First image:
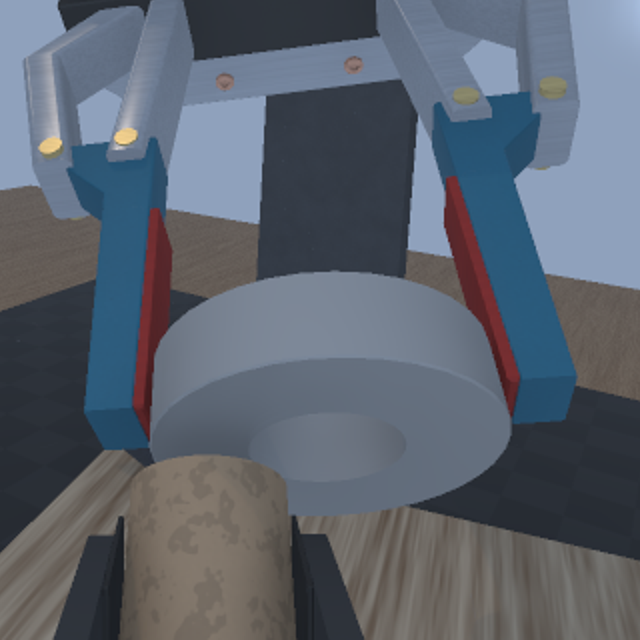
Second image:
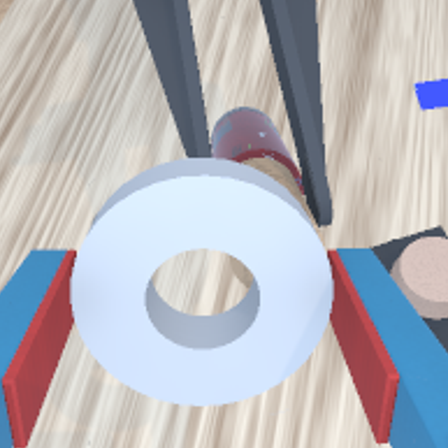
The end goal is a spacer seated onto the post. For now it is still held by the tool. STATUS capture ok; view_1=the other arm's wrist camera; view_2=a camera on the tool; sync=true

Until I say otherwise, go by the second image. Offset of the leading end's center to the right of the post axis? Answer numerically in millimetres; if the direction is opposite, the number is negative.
-16.4
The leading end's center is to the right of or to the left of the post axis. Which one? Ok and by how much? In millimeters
16.4 mm left
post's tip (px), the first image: (208, 489)
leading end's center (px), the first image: (326, 449)
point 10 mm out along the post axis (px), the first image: (209, 420)
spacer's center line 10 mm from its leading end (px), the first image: (319, 384)
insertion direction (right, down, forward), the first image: [-0.02, 0.70, -0.71]
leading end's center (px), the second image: (202, 271)
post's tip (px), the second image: (277, 254)
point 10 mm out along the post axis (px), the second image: (283, 275)
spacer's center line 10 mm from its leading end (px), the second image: (202, 295)
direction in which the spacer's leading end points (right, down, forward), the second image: [-0.03, -0.37, 0.93]
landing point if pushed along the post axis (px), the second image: (202, 260)
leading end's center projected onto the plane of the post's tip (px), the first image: (330, 486)
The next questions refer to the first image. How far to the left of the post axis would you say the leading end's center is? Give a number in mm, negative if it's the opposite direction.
-16.4
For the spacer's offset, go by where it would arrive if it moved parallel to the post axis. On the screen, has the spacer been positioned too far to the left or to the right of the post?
It has been positioned too far to the right.
